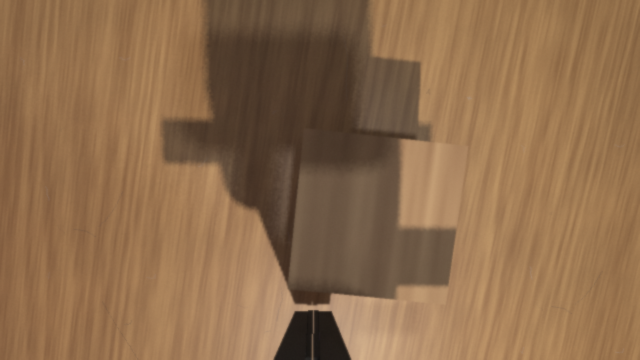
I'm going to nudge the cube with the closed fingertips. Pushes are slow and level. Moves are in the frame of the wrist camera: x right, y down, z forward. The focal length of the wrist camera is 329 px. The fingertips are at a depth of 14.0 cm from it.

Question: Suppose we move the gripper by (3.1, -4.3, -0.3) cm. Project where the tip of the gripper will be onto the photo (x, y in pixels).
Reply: (387, 217)

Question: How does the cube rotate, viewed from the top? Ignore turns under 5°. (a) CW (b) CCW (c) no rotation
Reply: b
